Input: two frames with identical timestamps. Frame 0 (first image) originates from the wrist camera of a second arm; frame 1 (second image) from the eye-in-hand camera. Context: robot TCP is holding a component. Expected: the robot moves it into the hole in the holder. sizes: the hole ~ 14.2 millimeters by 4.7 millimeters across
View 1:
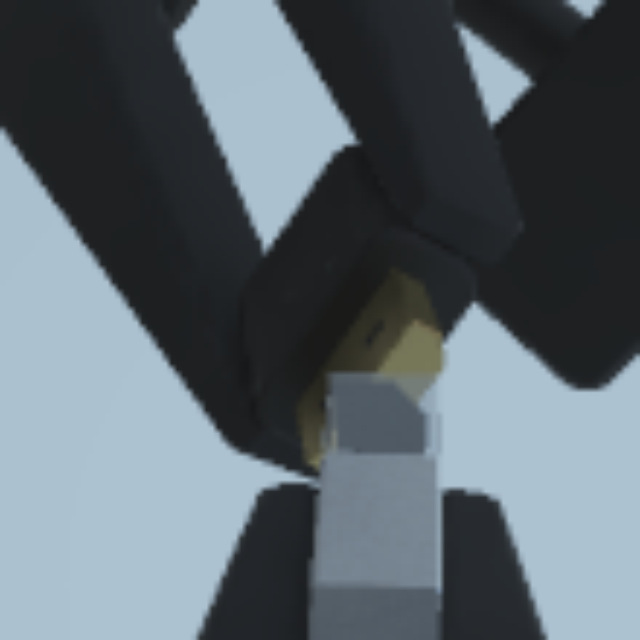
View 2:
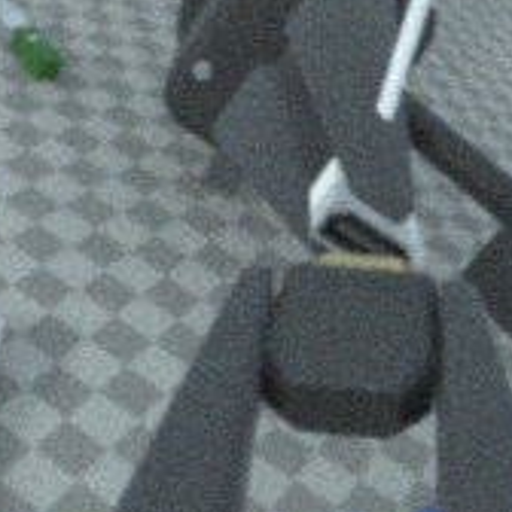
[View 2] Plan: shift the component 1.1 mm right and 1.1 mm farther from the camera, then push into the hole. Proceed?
Not yet. Tilt the component's back end 7.4° right and 6.3° closer to the camera, pivoting on its leading end. Roll it 32.1° clockwise, as seen from its back end. Then make that move, and push it straight in.
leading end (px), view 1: [384, 406]
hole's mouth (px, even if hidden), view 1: [380, 482]
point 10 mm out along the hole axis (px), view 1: [383, 408]
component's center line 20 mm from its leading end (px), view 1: [348, 290]
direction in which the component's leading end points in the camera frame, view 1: [0.18, 0.56, -0.81]
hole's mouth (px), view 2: [368, 245]
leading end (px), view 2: [364, 269]
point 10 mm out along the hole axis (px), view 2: [372, 268]
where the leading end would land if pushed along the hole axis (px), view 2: [360, 239]
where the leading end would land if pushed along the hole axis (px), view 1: [380, 501]
